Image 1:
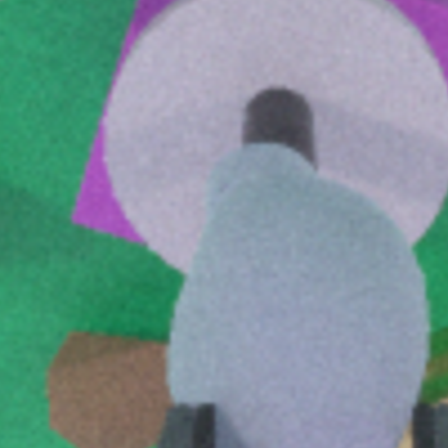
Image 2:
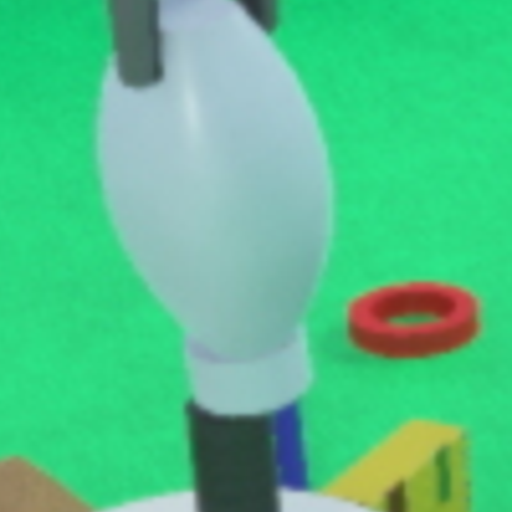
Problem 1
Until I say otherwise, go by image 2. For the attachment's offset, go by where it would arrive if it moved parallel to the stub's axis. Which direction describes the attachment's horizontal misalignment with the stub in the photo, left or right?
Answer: Right
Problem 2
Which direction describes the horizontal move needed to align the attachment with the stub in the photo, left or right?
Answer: Left
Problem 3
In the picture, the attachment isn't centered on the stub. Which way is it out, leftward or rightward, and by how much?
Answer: Rightward, 5.0 mm
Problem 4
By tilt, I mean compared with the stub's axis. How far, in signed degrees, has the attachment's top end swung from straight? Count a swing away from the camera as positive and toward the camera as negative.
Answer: -5°
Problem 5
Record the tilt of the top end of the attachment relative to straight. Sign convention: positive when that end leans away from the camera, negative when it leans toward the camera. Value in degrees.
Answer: -5°
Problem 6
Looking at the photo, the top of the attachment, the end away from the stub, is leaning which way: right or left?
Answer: left
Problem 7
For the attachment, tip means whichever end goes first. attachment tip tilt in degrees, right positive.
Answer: 4
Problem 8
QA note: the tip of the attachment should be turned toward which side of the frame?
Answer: Left
